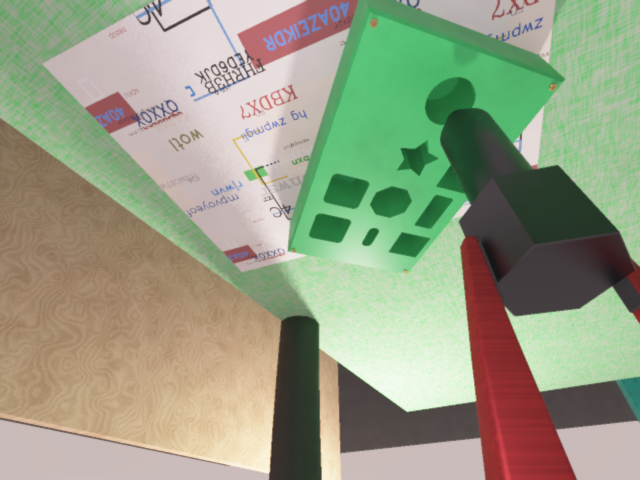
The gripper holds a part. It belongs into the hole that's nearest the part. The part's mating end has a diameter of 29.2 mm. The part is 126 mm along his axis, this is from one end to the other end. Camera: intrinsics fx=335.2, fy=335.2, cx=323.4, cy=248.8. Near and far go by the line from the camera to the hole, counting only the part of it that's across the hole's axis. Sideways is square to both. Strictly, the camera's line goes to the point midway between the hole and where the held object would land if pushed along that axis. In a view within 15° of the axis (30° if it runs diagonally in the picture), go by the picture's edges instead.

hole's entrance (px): (450, 102)
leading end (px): (457, 120)
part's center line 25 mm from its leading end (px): (470, 139)
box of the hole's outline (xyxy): [425, 77, 475, 125]
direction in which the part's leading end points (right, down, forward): [0.00, -0.71, 0.70]
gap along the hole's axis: 15.1 mm
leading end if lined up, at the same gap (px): (456, 114)
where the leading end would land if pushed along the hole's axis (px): (451, 108)

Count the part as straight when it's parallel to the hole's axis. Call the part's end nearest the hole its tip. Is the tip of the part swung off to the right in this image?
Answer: No.

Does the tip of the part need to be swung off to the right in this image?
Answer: Yes.

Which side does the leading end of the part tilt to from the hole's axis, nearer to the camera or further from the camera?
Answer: further

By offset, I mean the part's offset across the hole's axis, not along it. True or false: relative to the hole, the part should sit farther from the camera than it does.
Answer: False
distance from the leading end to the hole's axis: 4.2 mm
